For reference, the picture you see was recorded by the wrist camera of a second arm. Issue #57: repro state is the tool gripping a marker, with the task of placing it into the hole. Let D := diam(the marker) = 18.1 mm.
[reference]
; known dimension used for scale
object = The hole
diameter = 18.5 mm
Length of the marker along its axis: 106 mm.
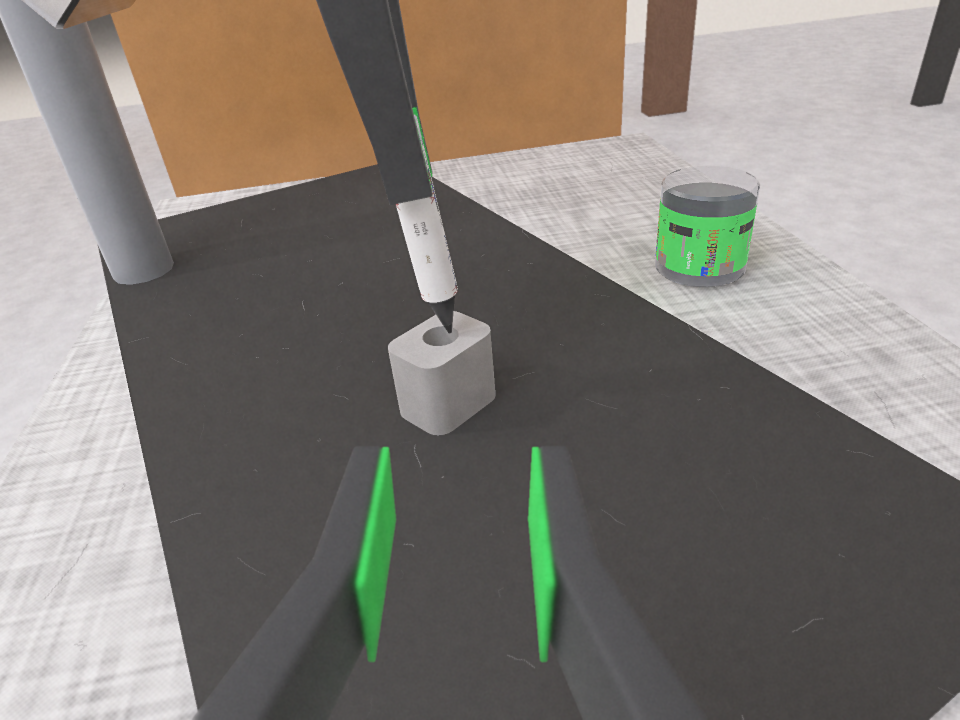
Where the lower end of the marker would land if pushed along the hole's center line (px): (450, 335)
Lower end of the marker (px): (450, 332)
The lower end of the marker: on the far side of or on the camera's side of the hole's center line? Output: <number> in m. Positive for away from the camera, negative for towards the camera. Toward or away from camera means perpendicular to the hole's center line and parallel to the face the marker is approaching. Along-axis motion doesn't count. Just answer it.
-0.0009
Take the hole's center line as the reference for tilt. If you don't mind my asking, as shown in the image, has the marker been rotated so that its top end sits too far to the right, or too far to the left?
Its top end sits 6° too far to the left.
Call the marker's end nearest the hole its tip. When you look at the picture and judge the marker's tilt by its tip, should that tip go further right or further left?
The tip should go further left.
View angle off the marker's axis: 58°
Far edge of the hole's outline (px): (439, 326)
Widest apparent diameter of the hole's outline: 37 px
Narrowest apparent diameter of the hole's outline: 19 px
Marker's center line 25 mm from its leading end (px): (438, 289)
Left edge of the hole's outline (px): (422, 338)
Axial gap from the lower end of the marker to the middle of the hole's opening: 0.0019 m
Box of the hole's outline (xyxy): [422, 326, 458, 346]
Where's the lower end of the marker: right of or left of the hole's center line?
Right
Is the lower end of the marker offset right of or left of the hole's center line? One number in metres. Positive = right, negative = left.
0.0050
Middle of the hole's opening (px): (440, 335)
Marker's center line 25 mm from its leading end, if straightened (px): (444, 288)
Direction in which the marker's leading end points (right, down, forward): [0.19, 0.80, 0.57]
